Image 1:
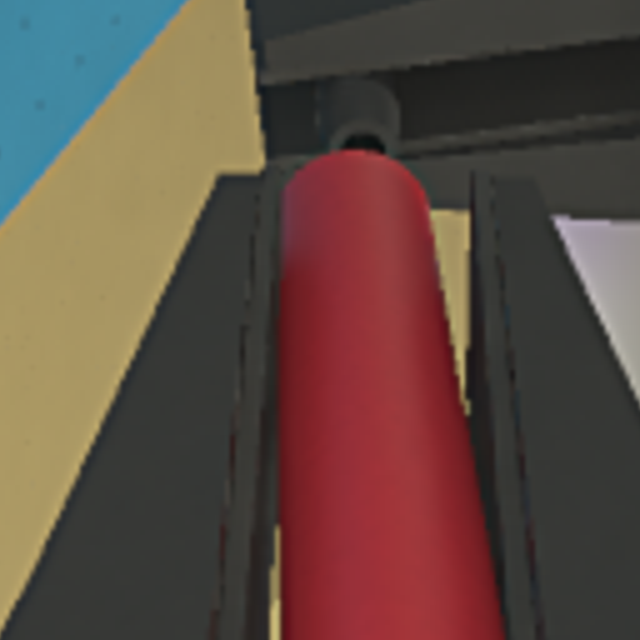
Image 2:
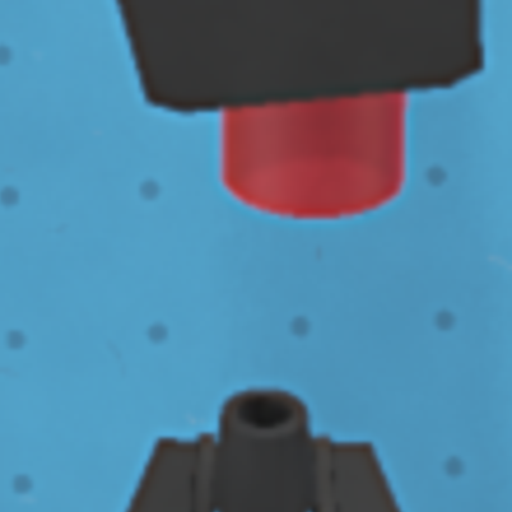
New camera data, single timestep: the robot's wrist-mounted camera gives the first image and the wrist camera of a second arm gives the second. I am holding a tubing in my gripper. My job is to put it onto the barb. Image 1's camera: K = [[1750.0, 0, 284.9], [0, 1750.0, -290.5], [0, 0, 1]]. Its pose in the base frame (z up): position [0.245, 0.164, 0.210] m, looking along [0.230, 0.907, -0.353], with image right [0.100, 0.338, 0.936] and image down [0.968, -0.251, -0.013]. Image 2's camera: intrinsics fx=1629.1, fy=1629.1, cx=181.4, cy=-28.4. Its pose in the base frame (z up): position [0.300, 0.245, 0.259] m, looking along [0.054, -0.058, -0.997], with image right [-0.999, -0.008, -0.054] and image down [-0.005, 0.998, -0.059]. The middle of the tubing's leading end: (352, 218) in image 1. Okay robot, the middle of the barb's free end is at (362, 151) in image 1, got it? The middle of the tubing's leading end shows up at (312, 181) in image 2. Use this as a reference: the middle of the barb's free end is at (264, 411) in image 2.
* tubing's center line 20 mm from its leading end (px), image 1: (372, 434)

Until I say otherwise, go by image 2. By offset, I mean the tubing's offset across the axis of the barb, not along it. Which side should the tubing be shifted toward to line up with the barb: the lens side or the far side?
the lens side

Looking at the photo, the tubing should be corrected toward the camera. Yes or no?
Yes

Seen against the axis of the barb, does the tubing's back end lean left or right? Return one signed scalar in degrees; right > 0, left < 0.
0
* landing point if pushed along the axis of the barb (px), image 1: (340, 121)
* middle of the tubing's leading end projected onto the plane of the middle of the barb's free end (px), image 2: (309, 399)
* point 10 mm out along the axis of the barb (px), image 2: (265, 237)
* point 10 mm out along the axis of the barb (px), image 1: (374, 230)
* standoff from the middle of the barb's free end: 12.5 mm
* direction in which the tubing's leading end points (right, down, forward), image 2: [0.01, 0.96, 0.29]
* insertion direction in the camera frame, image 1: [-0.03, -0.23, 0.97]

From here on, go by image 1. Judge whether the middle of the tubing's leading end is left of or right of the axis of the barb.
left

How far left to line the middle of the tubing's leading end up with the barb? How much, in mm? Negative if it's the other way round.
-1.2
